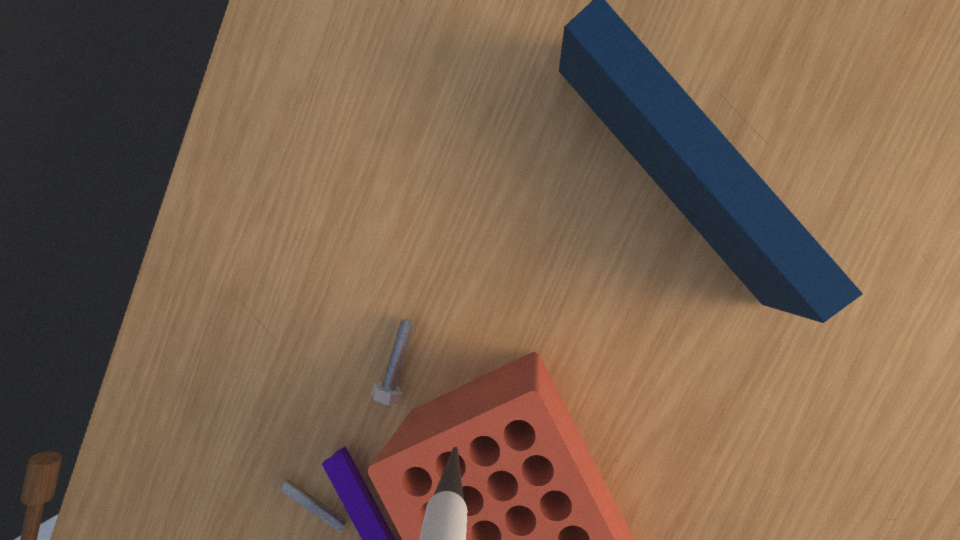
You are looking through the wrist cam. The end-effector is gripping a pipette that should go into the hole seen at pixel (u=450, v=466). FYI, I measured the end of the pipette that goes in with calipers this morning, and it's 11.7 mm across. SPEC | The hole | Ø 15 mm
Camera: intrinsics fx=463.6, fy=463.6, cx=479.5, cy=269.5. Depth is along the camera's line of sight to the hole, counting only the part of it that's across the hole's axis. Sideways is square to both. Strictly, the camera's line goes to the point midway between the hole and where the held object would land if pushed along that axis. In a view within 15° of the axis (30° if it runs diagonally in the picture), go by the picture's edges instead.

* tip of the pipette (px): (455, 449)
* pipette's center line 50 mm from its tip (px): (447, 508)
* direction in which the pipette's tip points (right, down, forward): [0.00, 0.00, 1.00]
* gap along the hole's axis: 17 mm
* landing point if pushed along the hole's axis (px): (461, 433)
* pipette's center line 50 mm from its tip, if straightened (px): (428, 518)

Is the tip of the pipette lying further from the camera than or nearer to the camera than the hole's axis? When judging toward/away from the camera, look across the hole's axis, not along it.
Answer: nearer

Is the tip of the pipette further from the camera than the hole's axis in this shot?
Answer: no

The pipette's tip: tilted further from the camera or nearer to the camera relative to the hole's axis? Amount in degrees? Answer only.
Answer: further, 6 degrees

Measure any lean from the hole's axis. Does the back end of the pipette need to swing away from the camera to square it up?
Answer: Yes

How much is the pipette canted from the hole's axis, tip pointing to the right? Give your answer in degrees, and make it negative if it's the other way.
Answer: -5
